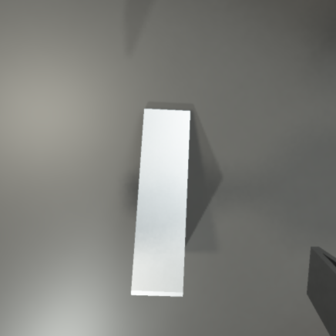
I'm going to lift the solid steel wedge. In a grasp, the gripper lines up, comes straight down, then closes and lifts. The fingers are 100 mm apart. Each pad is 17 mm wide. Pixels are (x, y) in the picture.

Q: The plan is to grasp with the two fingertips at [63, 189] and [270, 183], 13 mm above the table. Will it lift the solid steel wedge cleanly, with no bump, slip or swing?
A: Yes
